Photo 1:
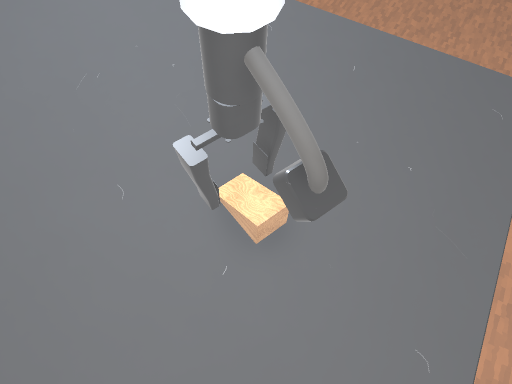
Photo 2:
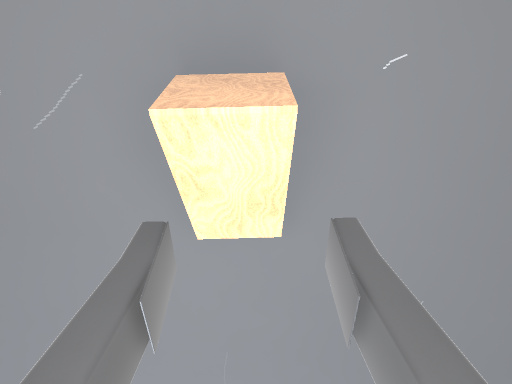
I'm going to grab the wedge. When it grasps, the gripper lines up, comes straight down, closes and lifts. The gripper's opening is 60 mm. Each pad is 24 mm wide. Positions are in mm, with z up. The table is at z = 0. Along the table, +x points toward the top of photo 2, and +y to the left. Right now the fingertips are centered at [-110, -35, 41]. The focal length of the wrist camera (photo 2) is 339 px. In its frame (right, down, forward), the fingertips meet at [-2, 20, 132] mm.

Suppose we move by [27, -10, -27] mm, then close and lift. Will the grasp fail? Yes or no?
Yes
